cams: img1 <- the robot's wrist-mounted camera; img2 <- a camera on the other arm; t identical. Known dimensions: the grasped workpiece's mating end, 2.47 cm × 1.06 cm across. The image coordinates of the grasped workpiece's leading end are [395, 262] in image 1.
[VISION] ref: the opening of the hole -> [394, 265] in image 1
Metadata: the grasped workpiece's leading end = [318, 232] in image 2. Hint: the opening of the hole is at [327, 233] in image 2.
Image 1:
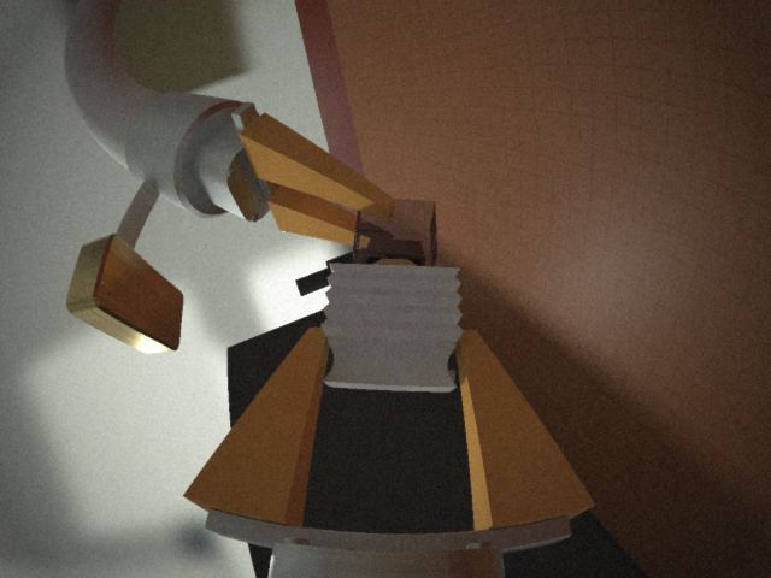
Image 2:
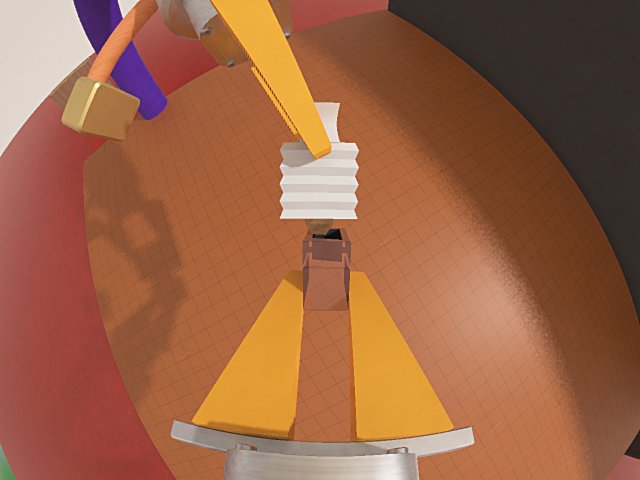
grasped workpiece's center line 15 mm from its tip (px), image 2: [319, 195]
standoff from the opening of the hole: 0.5 mm
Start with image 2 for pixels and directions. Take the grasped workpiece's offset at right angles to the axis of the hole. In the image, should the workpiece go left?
No
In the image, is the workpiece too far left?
Yes
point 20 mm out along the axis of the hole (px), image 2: [327, 185]
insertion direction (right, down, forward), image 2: [-0.01, 0.98, 0.20]
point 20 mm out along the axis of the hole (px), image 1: [392, 312]
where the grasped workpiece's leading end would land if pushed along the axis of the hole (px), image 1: [395, 261]
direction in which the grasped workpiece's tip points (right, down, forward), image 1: [0.05, -0.90, 0.42]
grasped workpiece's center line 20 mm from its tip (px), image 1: [393, 310]
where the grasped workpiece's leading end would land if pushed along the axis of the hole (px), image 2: [318, 233]
